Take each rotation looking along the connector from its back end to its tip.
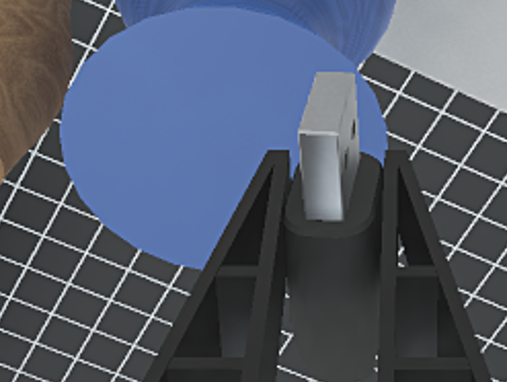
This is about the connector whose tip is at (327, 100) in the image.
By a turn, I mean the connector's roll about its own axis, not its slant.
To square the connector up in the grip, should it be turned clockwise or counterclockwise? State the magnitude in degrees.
6.6° clockwise
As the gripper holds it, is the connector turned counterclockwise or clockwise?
counterclockwise
